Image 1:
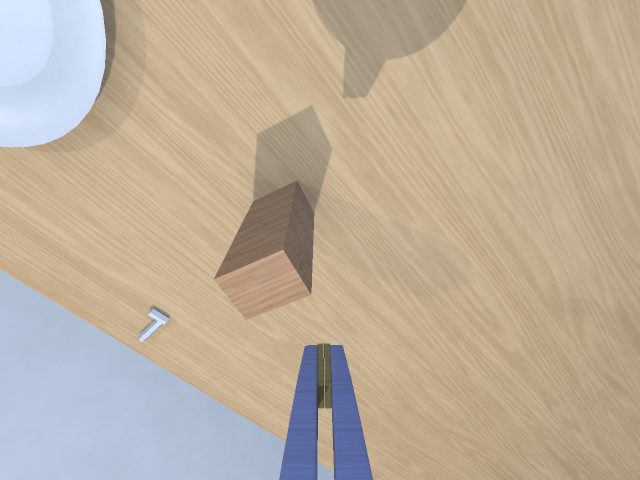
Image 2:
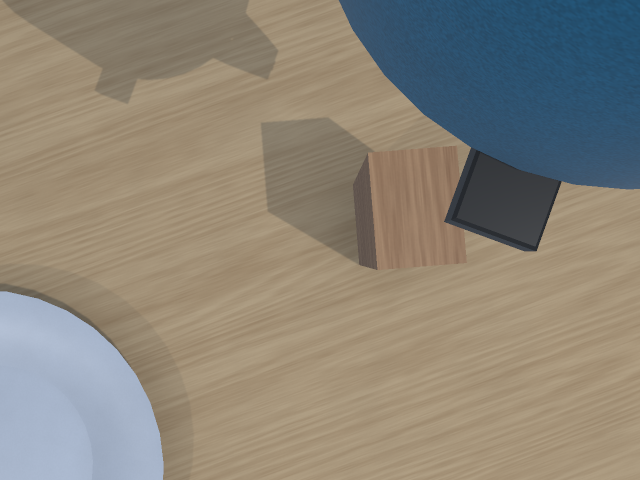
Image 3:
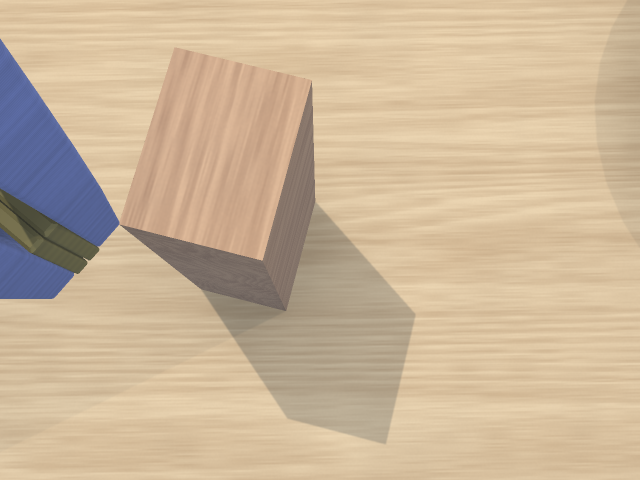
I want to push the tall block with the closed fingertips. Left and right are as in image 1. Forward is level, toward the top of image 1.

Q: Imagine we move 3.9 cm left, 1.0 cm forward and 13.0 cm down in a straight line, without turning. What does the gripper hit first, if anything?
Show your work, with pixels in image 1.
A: Path of the gripper's tip: (323, 354) to (269, 204)
Height above the table: 16.6 cm to 3.6 cm
After 5.5 cm, a finger hits the tall block at (293, 265).
Answer: The tall block
